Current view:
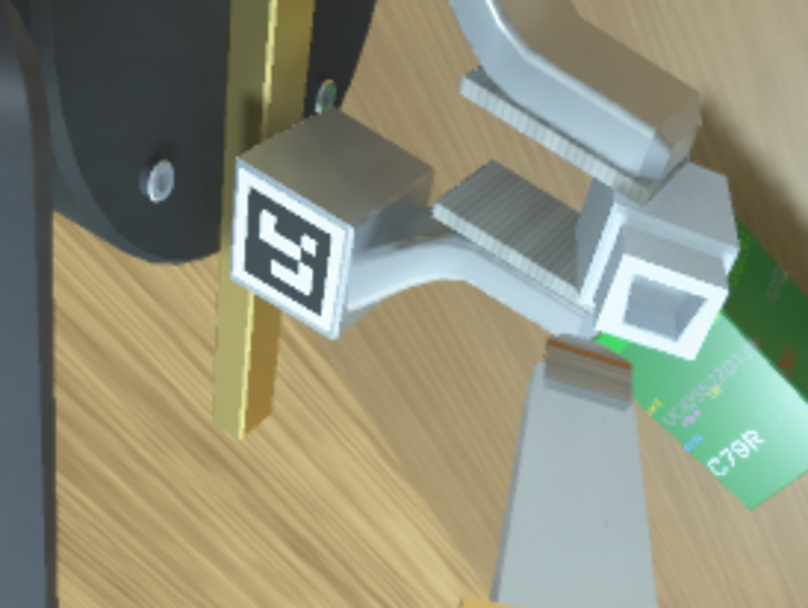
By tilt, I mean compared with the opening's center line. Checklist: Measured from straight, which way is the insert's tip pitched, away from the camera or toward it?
The tip is pitched 6° toward the camera.

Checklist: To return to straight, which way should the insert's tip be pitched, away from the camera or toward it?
The tip should be pitched 6° away from the camera.

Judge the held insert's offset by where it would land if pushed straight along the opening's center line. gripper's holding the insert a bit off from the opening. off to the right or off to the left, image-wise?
to the left

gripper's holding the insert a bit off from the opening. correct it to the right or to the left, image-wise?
to the right

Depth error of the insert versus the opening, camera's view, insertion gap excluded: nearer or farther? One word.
nearer

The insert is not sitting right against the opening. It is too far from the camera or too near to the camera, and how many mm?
Too near to the camera, by 10 mm.

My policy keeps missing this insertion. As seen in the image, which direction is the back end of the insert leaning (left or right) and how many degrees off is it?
Left, 3 degrees

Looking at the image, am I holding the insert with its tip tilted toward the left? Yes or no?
No
